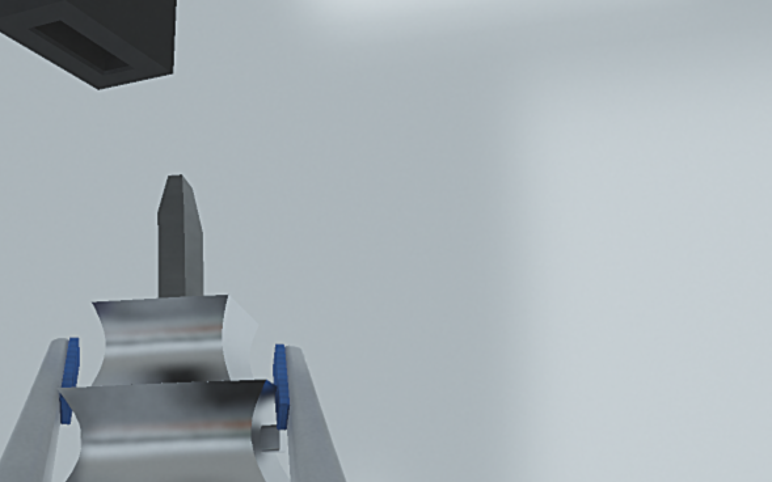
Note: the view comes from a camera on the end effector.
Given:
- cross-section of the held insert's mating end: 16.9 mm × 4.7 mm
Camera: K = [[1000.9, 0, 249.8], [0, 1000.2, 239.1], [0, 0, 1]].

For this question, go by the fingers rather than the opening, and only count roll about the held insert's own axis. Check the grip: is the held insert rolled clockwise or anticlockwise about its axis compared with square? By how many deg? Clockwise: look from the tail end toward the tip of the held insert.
anticlockwise, 12.7 degrees
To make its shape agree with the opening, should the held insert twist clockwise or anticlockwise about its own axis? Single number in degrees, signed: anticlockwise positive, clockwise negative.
20.3
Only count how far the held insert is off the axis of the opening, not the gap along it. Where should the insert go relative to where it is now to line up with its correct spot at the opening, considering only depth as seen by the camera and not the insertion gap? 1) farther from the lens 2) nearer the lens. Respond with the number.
2
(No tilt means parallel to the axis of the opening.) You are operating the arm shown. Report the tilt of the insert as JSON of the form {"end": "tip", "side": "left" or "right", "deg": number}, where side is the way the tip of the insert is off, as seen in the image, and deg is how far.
{"end": "tip", "side": "left", "deg": 3.1}
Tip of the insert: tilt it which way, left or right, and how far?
3.1° to the right
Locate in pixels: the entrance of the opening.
(83, 49)
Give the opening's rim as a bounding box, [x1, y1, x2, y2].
[32, 22, 130, 74]
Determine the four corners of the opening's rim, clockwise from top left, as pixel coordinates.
(32, 29), (59, 22), (130, 68), (104, 74)
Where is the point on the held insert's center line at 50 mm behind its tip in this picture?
(184, 461)
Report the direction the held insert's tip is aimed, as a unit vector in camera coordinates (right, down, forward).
[-0.03, -0.97, 0.23]
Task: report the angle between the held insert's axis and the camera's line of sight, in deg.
73.5 degrees
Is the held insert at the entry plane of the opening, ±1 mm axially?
no
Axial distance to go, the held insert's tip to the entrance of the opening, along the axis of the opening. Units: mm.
9.2 mm
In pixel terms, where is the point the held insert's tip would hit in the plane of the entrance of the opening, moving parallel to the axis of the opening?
(182, 134)
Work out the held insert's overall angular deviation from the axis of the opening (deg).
3.3 degrees
